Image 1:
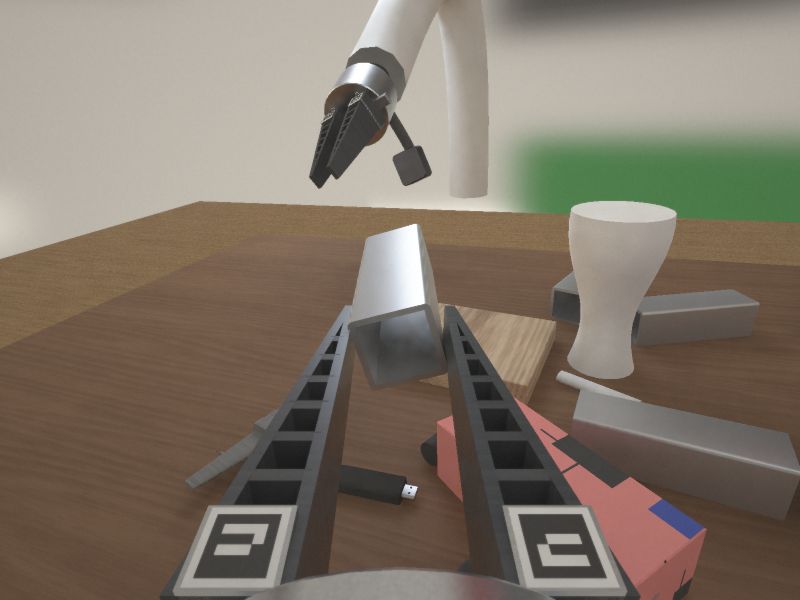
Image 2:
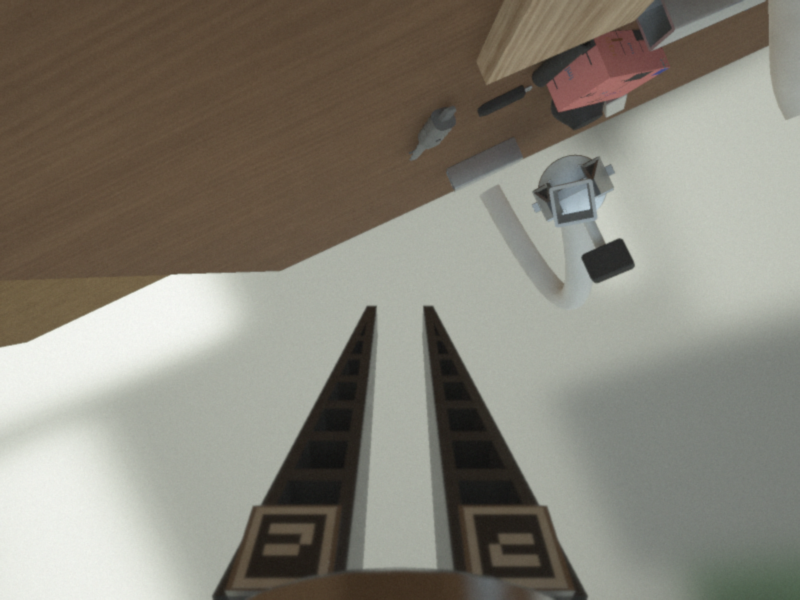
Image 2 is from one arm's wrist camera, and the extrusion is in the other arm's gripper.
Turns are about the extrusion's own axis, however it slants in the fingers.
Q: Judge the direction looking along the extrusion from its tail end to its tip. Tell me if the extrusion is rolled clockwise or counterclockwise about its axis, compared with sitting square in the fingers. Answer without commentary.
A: counterclockwise

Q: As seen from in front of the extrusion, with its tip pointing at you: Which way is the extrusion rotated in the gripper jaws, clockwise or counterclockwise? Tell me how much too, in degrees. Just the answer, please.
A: 16.0° clockwise

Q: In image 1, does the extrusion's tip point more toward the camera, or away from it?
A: away
